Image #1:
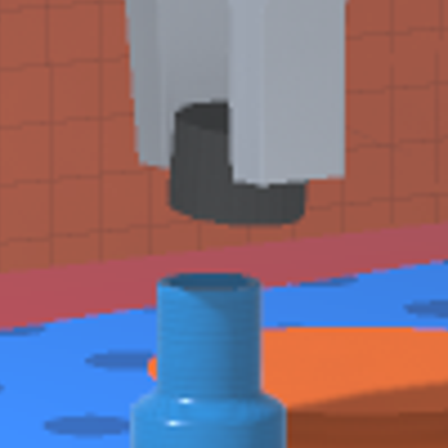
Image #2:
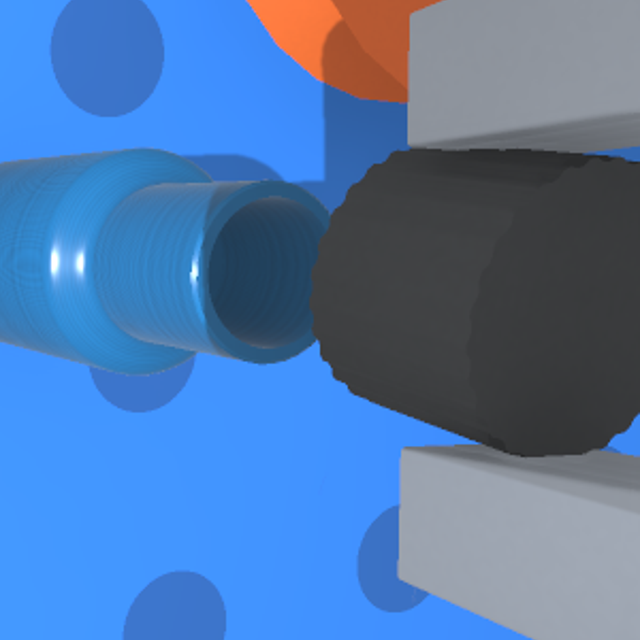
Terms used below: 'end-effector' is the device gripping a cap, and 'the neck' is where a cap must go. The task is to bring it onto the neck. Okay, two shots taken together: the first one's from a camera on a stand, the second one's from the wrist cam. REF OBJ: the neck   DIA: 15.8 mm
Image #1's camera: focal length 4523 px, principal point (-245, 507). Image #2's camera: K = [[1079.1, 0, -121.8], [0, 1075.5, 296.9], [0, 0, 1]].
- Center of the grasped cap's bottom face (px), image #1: (235, 207)
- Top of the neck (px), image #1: (208, 281)
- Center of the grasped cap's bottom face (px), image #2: (416, 276)
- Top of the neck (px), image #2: (272, 272)
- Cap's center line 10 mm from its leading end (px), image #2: (534, 303)
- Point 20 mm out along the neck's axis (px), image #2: (470, 289)
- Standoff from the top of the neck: 11 mm
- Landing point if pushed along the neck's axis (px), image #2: (318, 269)
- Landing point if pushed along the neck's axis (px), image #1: (235, 278)
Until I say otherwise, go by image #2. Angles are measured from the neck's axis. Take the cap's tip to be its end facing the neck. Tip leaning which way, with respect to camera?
Toward the camera.
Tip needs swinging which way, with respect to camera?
Away from the camera.
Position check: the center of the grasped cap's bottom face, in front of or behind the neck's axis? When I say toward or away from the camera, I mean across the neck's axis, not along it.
Behind
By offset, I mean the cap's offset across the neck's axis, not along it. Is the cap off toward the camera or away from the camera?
away from the camera
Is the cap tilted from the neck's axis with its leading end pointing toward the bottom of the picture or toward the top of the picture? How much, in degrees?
7.1° up
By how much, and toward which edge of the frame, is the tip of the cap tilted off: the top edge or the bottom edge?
7.1° toward the top edge
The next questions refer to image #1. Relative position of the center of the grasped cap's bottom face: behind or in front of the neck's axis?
Behind
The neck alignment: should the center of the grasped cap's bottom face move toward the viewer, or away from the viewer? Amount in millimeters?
3 mm toward
